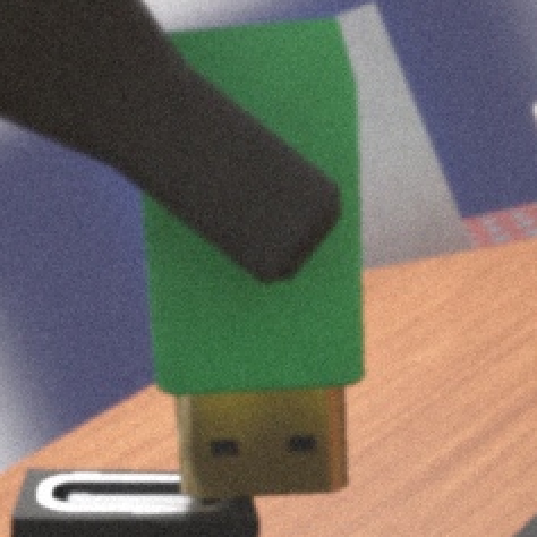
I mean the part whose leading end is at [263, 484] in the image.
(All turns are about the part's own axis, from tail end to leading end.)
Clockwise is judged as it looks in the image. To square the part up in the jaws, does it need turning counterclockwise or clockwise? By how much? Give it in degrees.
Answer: counterclockwise, 4.1 deg
